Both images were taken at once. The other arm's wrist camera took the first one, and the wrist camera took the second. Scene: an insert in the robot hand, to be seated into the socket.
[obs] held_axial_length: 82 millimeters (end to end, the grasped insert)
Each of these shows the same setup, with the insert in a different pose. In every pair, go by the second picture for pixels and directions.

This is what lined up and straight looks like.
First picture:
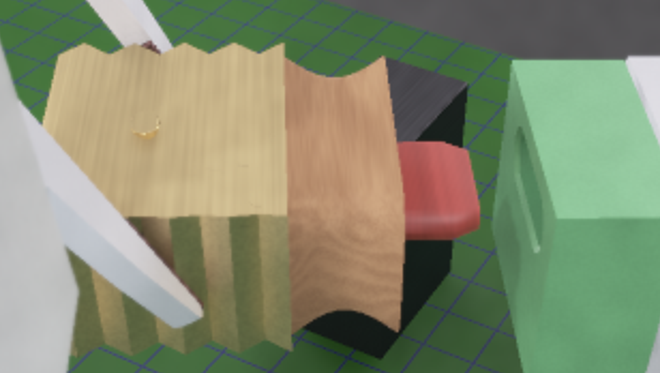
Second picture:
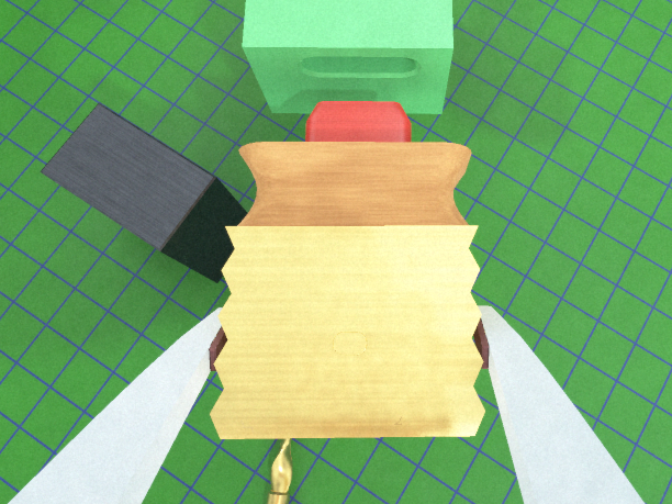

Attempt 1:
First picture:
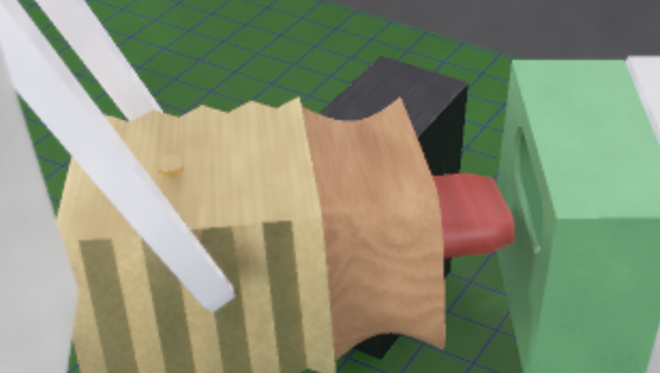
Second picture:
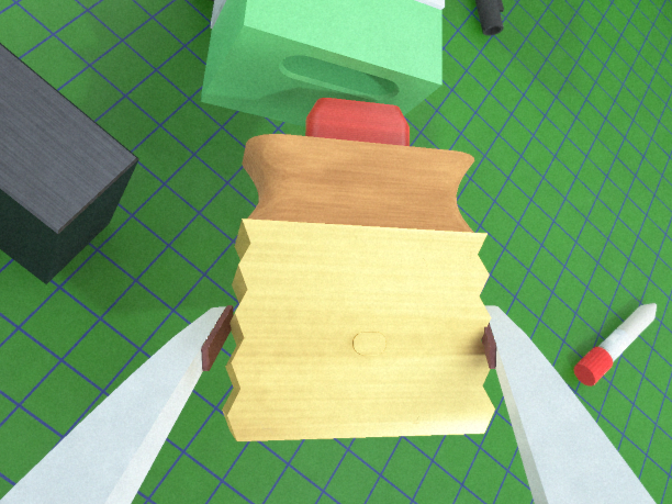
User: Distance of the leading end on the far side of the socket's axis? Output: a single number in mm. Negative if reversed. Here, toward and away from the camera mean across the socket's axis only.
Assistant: 2.9

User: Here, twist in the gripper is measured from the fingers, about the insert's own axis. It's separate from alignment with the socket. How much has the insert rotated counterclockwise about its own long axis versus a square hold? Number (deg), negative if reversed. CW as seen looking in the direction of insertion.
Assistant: -16

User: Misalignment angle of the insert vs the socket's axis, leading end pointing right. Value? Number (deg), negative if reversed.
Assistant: -2

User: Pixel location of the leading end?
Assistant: (358, 105)

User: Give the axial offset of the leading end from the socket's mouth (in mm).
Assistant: 6.0 mm
